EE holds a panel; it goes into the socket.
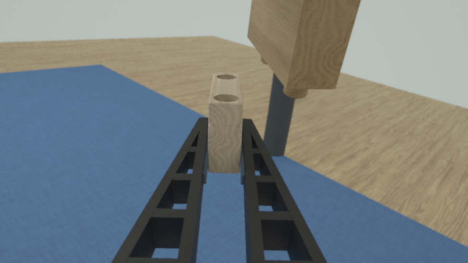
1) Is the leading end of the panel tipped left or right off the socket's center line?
Left
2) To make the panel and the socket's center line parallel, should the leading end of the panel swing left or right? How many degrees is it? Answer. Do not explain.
Right, 4°
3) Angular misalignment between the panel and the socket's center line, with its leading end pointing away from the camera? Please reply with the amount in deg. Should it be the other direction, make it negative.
9
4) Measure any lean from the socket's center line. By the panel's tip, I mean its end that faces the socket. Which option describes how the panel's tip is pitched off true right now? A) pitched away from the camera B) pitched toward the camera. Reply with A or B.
A
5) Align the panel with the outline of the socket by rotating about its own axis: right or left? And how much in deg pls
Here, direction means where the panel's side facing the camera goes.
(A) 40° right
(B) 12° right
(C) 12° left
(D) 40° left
C
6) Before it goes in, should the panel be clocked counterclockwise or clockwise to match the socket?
clockwise
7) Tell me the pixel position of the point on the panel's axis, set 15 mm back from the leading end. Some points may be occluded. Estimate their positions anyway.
(288, 40)
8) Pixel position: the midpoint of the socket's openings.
(226, 86)
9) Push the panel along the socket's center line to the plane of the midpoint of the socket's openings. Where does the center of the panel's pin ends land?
(280, 88)
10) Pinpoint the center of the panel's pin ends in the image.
(281, 76)
